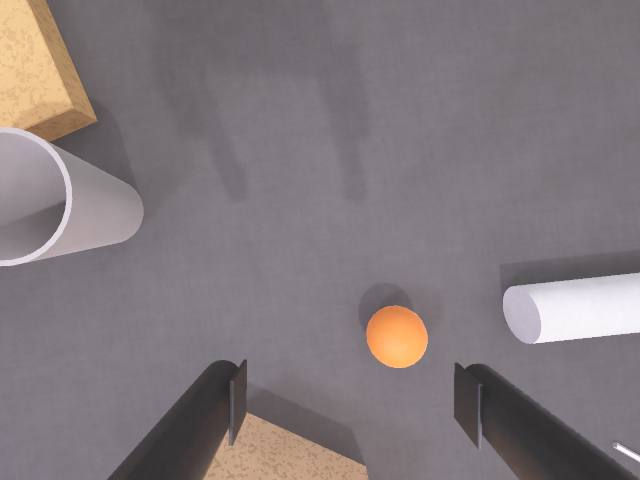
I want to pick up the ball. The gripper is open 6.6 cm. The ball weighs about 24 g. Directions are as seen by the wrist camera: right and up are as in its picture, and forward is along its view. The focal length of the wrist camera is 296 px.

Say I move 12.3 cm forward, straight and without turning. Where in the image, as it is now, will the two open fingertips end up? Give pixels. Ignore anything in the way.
(288, 303) and (378, 305)

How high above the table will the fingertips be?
1.6 cm

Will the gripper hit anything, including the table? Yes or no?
Yes

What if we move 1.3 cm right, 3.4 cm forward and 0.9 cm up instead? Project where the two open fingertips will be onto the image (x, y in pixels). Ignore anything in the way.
(296, 328) and (448, 330)

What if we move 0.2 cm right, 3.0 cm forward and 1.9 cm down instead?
(268, 396) and (425, 398)

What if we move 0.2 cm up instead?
(246, 380) and (453, 383)

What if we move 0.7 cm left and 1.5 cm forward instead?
(238, 366) and (416, 368)

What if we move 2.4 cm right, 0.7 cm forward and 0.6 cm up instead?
(322, 358) and (515, 361)

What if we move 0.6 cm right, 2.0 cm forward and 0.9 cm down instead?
(274, 383) and (445, 385)
